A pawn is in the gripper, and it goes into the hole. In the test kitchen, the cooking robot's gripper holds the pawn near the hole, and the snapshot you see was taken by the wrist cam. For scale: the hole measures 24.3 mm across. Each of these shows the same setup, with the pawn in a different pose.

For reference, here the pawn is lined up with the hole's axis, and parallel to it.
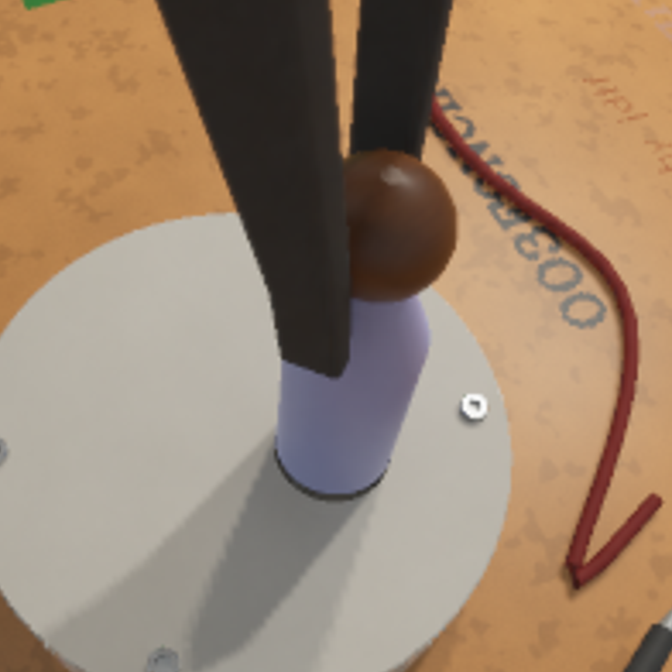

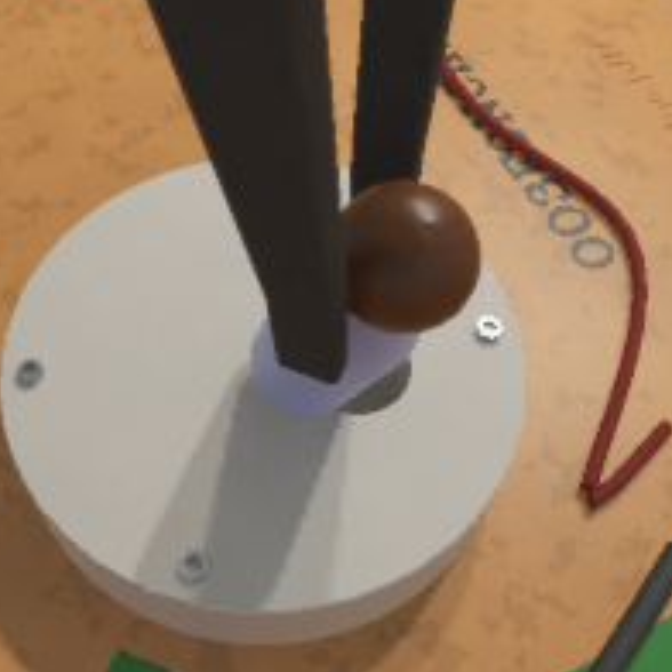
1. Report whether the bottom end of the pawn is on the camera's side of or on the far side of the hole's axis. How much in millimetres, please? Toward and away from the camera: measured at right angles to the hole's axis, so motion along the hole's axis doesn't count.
camera's side, 3.3 mm
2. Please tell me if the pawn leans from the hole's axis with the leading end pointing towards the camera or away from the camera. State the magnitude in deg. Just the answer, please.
away, 18°
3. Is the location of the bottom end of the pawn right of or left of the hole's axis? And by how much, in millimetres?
left, 10.4 mm
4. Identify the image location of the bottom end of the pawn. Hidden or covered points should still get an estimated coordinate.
[306, 359]
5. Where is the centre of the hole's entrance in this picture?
[355, 365]

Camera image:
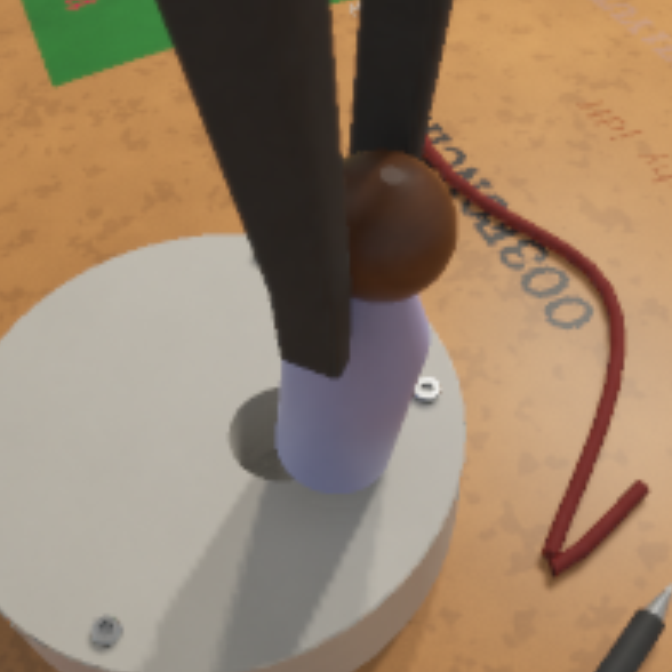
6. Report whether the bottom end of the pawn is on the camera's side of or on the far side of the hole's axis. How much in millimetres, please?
camera's side, 7.2 mm
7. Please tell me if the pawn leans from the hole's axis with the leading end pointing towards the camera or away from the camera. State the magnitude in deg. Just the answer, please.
away, 8°
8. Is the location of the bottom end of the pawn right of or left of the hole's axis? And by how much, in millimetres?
right, 9.9 mm
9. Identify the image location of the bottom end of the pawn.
[334, 440]
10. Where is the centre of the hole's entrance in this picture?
[285, 432]

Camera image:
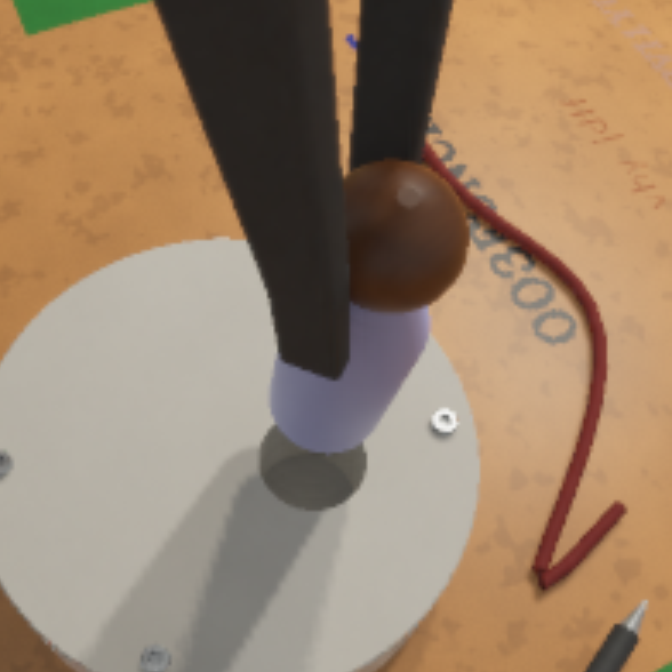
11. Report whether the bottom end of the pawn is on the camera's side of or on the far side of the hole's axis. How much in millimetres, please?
far side, 5.7 mm
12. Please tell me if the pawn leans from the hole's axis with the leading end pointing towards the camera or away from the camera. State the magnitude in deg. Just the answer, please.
away, 9°
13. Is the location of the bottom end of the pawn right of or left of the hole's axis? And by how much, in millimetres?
right, 0.5 mm
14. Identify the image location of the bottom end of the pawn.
[326, 398]
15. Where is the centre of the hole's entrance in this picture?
[312, 459]
